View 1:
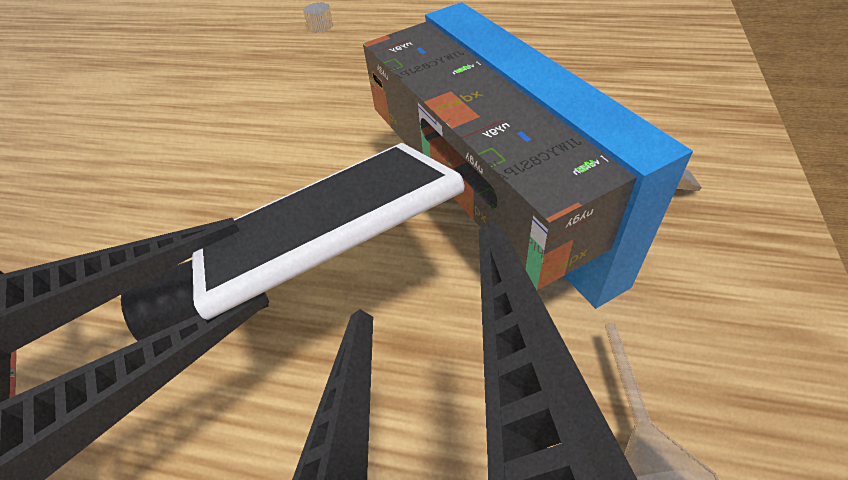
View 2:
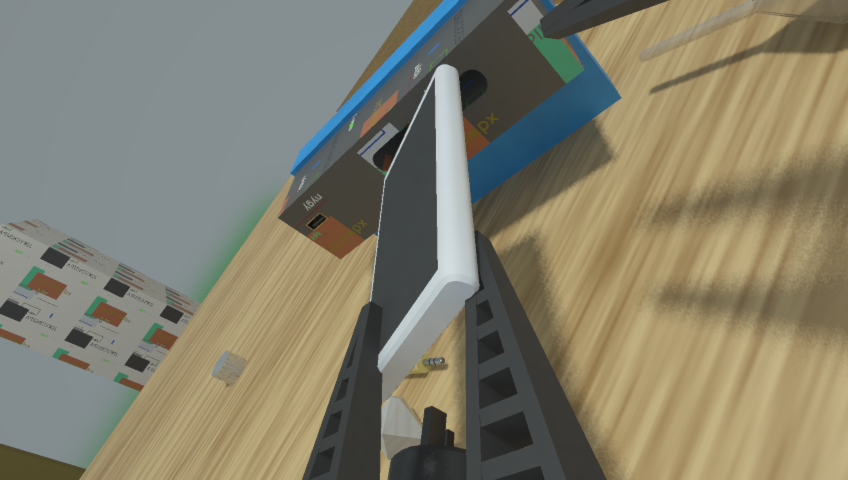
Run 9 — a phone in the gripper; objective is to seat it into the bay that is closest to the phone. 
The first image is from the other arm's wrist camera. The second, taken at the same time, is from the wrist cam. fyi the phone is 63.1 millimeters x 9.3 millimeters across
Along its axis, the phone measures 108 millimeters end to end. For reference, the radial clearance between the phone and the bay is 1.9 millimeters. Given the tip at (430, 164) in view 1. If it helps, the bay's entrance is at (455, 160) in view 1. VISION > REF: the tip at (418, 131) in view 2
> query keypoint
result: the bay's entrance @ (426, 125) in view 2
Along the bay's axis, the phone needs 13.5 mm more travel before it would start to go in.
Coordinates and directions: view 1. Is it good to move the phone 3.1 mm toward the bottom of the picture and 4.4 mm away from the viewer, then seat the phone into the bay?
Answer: No. Roll the phone 21.1° clockwise, as seen from its rear end. Then make that move, and guide it straight in.
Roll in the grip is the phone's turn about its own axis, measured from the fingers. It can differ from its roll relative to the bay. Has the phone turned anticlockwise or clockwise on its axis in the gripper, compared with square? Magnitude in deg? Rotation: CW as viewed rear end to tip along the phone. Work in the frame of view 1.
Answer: Anticlockwise, 21.1°
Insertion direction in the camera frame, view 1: [0.87, -0.42, 0.26]
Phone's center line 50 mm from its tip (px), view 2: (415, 207)
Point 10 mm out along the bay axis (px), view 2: (425, 136)
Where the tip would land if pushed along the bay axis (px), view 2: (419, 116)
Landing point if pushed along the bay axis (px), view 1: (456, 152)
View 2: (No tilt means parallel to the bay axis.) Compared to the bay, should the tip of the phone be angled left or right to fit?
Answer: Right.
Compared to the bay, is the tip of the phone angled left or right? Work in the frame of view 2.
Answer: Left.
